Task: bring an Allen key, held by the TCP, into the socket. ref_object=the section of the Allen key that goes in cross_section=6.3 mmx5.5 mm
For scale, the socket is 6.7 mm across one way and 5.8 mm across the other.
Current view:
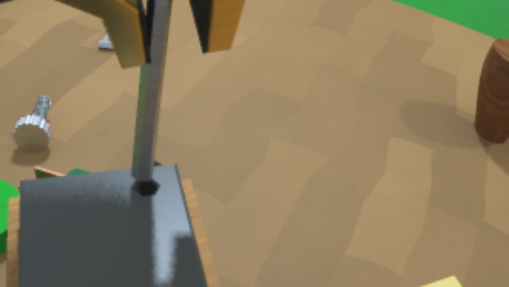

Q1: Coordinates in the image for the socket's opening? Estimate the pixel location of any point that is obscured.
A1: (146, 187)
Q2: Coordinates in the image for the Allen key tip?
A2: (141, 176)
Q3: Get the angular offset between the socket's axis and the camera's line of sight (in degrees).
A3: 46°
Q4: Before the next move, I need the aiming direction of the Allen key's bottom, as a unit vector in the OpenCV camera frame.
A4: [-0.10, 0.77, 0.63]
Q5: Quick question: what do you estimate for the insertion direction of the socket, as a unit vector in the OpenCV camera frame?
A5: [-0.01, 0.65, 0.76]
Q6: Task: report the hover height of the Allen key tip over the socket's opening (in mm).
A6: 2.1 mm
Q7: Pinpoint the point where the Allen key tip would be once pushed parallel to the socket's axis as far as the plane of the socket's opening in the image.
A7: (142, 181)
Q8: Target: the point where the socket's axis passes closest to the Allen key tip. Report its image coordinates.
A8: (146, 181)
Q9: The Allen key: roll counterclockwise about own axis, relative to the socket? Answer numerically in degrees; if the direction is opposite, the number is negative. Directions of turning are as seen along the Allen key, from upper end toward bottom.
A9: 0
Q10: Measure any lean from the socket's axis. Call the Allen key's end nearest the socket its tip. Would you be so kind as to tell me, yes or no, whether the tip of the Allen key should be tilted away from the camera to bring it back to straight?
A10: Yes
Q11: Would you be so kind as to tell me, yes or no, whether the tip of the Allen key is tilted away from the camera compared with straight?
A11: No
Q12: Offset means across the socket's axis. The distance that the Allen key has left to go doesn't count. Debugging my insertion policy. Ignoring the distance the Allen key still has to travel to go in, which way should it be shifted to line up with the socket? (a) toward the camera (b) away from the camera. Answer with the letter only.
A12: a
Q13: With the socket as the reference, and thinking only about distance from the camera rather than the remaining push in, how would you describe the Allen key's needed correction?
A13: Closer to the camera
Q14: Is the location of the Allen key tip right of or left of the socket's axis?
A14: left
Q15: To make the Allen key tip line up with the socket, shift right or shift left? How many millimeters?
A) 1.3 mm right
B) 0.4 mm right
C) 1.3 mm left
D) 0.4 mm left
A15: A
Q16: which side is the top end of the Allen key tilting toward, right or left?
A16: right
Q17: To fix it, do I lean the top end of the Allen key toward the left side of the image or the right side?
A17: Left side
